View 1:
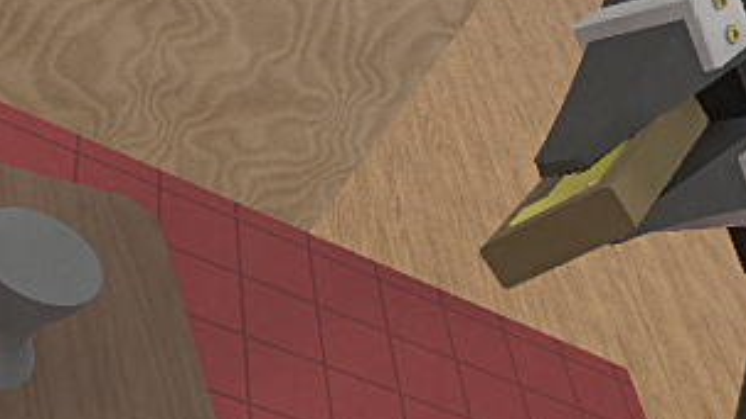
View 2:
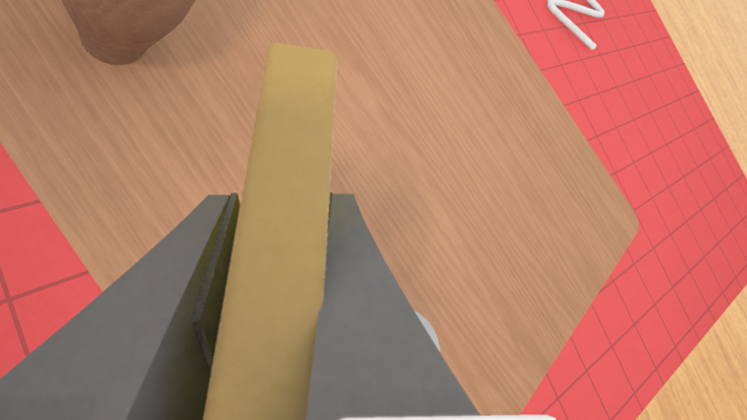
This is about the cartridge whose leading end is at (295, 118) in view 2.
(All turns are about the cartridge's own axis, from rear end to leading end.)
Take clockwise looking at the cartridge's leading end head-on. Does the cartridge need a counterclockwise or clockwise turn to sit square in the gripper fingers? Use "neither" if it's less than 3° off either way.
Clockwise
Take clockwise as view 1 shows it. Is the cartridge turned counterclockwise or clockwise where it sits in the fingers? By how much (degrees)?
11.1° counterclockwise
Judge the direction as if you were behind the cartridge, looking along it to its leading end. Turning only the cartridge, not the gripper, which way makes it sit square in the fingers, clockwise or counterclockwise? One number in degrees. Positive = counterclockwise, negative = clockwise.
11.1
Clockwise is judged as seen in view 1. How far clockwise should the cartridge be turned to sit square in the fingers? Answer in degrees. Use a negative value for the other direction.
11.1
